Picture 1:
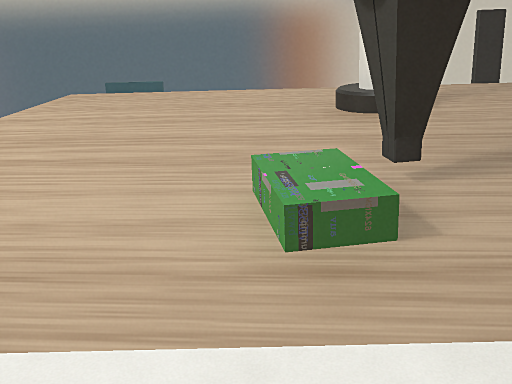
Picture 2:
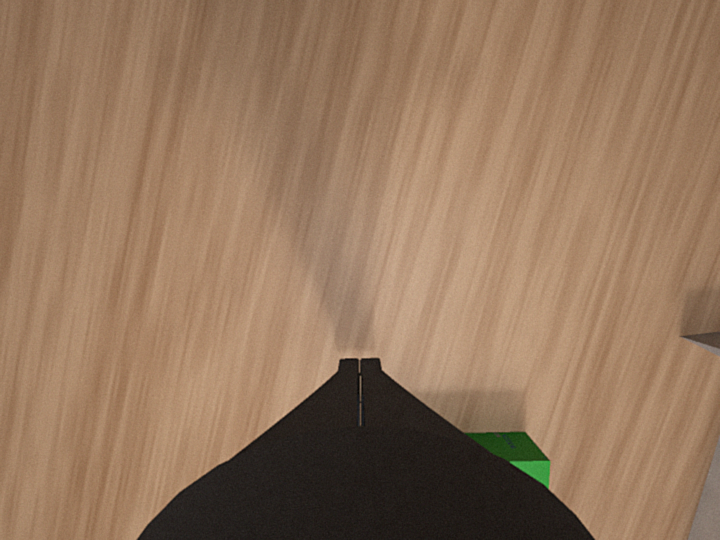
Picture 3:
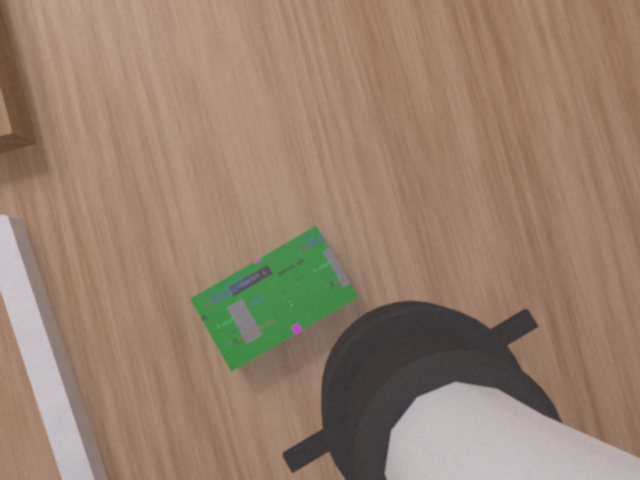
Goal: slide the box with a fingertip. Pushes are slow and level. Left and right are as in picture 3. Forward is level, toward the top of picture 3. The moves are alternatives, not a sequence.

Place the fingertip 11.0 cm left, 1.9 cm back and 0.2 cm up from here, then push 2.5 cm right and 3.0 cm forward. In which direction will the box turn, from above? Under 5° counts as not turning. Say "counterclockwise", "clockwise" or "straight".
straight

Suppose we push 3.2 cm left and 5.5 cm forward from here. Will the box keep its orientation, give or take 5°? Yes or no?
No

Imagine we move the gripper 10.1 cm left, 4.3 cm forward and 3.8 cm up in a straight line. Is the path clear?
Yes

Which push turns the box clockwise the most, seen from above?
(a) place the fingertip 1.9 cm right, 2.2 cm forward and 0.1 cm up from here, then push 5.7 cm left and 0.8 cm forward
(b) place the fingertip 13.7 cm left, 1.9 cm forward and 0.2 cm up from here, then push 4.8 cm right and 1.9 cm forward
(b)

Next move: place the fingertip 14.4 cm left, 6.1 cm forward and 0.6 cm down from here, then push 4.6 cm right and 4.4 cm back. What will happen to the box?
It slides, and turns counterclockwise by about 30° (seen from above).

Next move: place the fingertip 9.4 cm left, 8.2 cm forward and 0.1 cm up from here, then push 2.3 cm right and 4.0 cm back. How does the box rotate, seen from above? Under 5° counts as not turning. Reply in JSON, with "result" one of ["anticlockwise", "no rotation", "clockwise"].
{"result": "no rotation"}

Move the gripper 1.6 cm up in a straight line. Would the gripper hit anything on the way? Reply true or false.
false

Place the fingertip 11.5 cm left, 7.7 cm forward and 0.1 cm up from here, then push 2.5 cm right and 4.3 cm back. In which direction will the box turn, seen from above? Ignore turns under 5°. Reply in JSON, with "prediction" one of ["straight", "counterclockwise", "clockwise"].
{"prediction": "counterclockwise"}

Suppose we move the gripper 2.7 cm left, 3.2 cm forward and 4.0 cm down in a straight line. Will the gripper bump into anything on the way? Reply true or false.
true

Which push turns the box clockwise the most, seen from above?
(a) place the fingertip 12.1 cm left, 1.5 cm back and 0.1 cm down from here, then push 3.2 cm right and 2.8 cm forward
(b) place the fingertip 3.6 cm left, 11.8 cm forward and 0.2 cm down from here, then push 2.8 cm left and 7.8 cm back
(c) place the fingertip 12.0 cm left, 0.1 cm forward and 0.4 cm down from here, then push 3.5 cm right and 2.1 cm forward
(b)

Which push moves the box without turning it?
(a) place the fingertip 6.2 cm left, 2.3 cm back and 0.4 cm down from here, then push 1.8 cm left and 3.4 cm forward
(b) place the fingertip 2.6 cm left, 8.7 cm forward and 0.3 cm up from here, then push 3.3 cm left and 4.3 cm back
(b)
